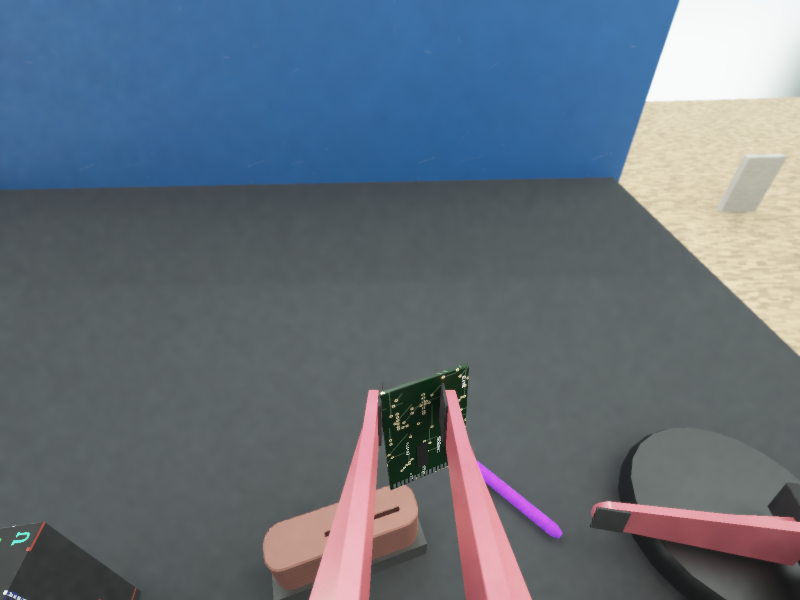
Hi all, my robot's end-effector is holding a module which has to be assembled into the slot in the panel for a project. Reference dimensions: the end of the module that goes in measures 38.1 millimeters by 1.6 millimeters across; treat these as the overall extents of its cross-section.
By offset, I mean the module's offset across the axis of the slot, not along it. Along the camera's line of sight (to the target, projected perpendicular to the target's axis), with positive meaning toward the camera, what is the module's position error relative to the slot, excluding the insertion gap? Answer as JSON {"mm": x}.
{"mm": -7}
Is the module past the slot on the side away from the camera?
Yes
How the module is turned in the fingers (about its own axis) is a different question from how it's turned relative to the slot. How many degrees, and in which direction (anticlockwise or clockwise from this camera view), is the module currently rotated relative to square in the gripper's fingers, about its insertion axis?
23°, anticlockwise
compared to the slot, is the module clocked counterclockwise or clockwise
counterclockwise
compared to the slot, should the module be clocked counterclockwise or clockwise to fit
clockwise
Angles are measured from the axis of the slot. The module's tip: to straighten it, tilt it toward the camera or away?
Away, by 6°.
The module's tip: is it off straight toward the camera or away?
Toward, by 6°.
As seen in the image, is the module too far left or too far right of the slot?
Too far right
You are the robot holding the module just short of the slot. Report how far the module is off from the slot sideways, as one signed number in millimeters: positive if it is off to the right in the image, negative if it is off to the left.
+33 mm
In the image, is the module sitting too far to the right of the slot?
Yes
